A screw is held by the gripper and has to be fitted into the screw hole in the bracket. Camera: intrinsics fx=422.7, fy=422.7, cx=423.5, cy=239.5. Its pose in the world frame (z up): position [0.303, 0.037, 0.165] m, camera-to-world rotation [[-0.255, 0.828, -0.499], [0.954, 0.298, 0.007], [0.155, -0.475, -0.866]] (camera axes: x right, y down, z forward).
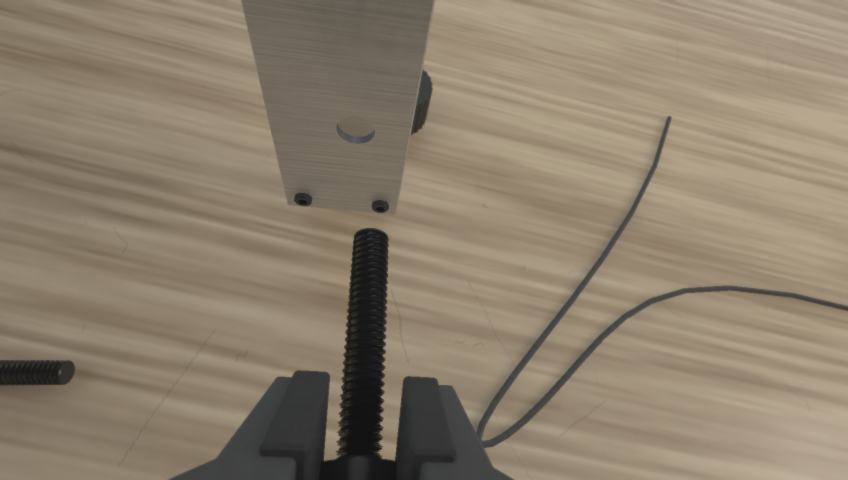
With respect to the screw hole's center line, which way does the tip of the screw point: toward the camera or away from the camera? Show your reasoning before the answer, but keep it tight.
Tip at (371, 236)
30 mm back along its center line: (363, 373)
If it were straight, that would be at (360, 376)
The difference has a component of 2.7 px toward the camera
At about 1.1 px/mm, that's 2.7 / 1.1 = 2.5 mm
Its tail end leans asin(2.5 / 30) = 5° that way, so its tip points away from the camera
So: away
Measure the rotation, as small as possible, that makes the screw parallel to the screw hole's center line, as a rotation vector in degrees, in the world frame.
[-1, 5, -1]
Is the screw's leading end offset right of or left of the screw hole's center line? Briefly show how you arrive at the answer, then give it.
Tip at (371, 236), screw hole at (355, 130)
Gap along the axis ≈ 28.6 mm
Pushed straight in, it lands at (378, 139)
Its miss has a component of 23.8 px right
Scale that way ≈ 4.02 px/mm
Offset = 23.8 / 4.02 = 5.9 mm
So: right
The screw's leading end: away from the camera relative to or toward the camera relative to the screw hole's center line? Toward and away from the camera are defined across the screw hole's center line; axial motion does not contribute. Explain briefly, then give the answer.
Tip at (371, 236), screw hole at (355, 130)
Gap along the axis ≈ 28.6 mm
Pushed straight in, it lands at (378, 139)
Its miss has a component of 5.4 px away from the camera
Scale that way ≈ 2.74 px/mm
Offset = 5.4 / 2.74 = 2.0 mm
So: away
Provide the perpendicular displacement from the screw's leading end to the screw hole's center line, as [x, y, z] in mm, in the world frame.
[1.5, -5.7, 2.1]
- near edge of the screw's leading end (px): (372, 227)
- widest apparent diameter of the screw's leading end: 35 px
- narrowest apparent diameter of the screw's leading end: 19 px
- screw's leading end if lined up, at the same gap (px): (344, 230)
